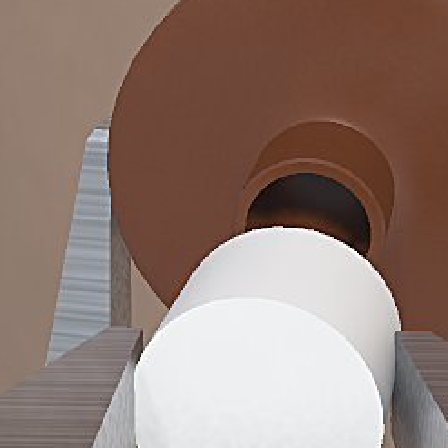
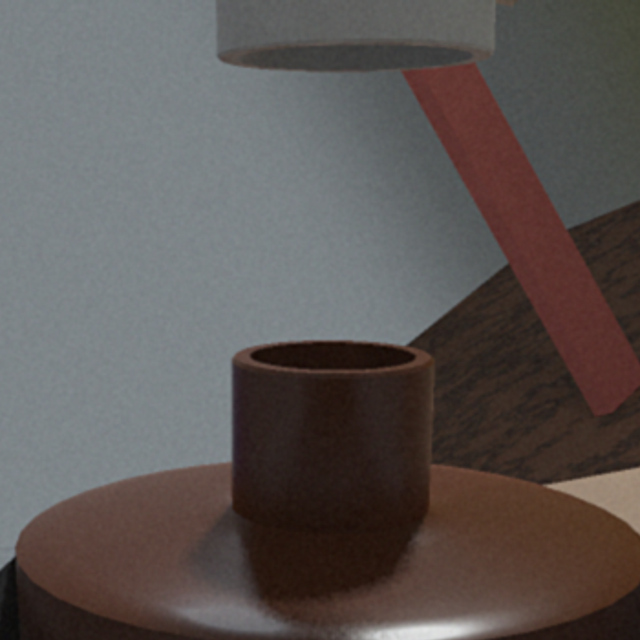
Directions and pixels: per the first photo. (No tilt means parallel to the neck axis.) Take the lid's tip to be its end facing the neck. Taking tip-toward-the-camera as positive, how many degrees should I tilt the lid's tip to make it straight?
4 degrees
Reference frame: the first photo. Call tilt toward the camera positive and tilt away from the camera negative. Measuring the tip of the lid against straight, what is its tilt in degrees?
-4°
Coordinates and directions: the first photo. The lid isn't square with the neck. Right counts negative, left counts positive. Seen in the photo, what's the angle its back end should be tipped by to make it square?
-2°
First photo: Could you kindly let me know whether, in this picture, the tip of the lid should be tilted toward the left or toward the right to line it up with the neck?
The tip should be tilted toward the left.
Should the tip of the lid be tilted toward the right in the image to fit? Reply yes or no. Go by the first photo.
no
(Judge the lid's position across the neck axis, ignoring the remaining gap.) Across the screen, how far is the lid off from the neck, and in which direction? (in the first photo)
1.8 mm to the right
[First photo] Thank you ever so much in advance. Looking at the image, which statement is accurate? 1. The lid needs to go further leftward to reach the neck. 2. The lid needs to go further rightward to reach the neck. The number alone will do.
1
